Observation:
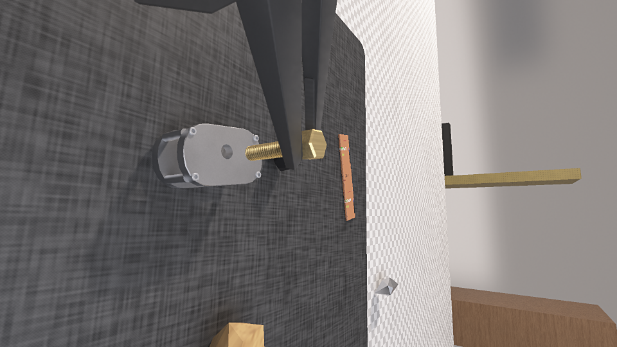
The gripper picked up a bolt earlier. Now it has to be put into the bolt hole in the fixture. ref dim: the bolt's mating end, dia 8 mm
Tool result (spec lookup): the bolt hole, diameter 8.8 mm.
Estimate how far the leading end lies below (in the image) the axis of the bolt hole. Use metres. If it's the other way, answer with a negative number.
0.0029
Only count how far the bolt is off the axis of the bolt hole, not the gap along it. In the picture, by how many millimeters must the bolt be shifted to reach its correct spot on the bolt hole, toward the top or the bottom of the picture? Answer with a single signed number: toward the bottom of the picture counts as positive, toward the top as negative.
-2.9 mm
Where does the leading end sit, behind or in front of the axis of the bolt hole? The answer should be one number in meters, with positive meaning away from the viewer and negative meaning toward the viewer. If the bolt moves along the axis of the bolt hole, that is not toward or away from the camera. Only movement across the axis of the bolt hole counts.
-0.0105
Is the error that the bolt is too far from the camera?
No
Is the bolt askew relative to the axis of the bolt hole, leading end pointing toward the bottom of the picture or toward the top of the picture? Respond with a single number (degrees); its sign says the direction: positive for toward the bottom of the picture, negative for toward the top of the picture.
0
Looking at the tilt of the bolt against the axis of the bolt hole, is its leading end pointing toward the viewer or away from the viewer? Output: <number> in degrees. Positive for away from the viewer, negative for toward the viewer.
0
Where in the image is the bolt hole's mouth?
(227, 151)
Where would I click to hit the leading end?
(250, 153)
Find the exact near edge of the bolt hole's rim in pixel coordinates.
(221, 152)
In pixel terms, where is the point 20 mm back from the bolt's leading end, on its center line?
(280, 149)
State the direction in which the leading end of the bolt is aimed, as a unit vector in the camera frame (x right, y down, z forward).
[-0.83, 0.07, 0.56]
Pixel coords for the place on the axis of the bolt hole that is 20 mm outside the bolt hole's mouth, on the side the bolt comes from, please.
(251, 147)
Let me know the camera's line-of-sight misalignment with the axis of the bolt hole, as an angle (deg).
42
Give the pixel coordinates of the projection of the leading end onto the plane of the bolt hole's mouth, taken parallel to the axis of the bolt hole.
(213, 158)
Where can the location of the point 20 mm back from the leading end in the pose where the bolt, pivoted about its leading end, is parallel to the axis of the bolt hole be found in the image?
(280, 149)
